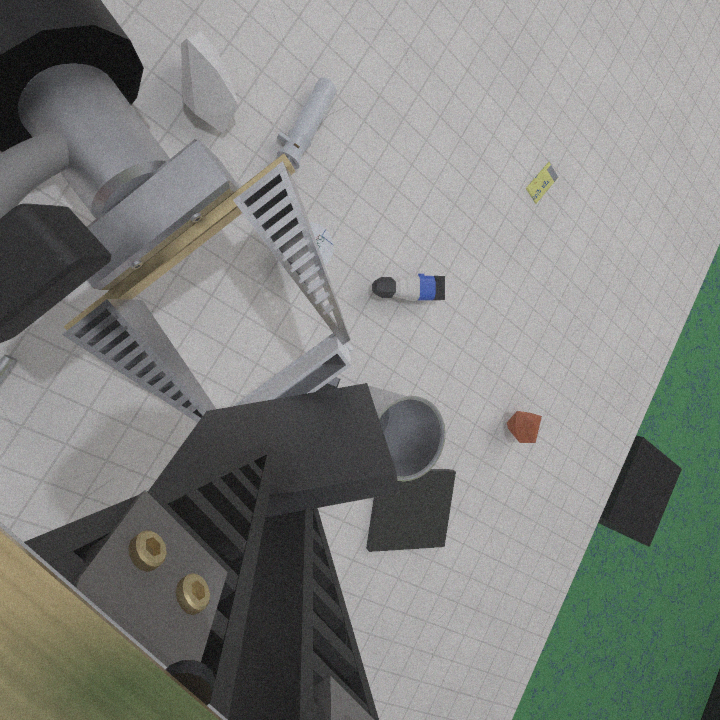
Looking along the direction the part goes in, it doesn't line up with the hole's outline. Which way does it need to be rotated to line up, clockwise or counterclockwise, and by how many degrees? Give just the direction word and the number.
counterclockwise 27

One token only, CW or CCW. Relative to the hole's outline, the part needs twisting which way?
CCW

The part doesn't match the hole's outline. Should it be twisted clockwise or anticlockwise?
anticlockwise

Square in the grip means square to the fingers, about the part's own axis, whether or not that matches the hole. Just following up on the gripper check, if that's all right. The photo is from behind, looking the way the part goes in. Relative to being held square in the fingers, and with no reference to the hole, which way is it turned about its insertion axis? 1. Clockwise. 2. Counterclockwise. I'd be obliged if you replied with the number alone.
1

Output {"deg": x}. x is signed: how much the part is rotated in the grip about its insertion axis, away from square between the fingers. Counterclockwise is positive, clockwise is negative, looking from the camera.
{"deg": -26}

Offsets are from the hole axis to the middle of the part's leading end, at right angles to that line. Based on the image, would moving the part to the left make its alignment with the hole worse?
No

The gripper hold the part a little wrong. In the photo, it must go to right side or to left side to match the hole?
Left side

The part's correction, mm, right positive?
-4.0 mm

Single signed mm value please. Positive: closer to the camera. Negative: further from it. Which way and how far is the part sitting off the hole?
3.6

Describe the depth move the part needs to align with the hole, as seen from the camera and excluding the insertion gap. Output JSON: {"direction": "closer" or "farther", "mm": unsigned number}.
{"direction": "farther", "mm": 3.6}

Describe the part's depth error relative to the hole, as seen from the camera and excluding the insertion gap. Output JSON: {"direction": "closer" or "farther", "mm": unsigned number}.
{"direction": "closer", "mm": 3.6}
